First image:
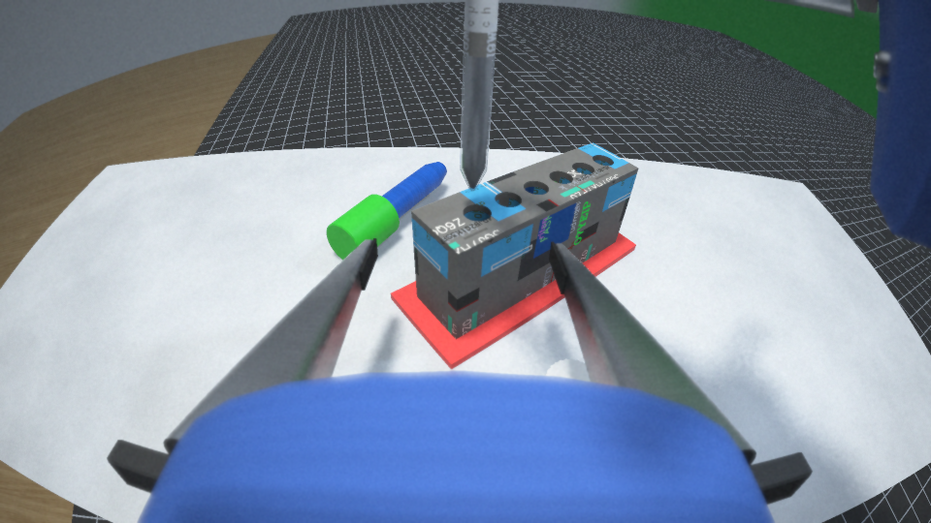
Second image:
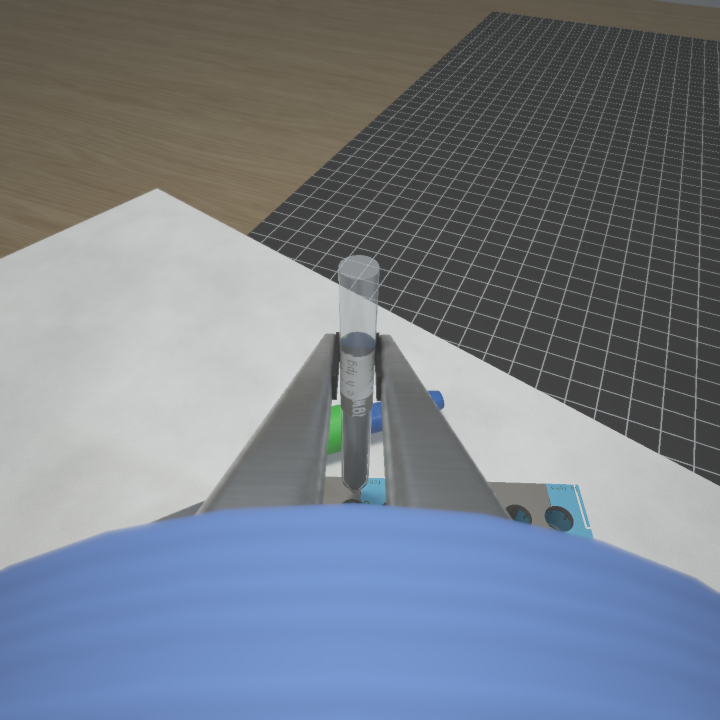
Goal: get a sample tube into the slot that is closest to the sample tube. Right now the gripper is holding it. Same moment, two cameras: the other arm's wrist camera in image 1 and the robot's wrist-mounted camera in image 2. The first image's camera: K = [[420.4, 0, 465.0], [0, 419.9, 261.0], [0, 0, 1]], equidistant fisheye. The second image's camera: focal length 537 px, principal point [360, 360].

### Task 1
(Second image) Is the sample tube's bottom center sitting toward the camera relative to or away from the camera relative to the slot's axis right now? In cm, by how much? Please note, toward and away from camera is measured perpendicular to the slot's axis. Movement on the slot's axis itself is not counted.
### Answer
Away, 0.40 cm
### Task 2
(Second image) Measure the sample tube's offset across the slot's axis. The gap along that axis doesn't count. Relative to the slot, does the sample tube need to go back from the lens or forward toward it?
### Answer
Forward toward the lens, 4.0 mm.
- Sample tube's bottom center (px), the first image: [472, 189]
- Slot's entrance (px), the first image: [477, 212]
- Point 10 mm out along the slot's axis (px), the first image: [478, 187]
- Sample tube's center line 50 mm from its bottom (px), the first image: [479, 40]
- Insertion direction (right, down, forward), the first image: [-0.03, 0.73, 0.68]
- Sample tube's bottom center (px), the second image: [354, 490]
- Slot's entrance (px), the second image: [352, 511]
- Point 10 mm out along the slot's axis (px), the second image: [352, 496]
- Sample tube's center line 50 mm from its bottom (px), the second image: [356, 395]
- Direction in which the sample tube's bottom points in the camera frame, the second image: [-0.02, 0.70, 0.72]
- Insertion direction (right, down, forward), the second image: [-0.02, 0.70, 0.72]
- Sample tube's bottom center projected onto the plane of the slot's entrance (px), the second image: [354, 501]
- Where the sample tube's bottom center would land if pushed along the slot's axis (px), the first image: [471, 206]
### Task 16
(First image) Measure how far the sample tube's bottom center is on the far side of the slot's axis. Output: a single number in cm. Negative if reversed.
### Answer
0.36
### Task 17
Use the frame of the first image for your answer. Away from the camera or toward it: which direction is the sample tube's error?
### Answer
Away from the camera.
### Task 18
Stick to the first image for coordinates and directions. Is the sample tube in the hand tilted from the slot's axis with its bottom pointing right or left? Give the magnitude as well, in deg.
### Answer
0°
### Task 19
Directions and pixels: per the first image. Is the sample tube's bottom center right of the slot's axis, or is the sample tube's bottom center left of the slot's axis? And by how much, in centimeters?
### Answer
Left, 0.20 cm
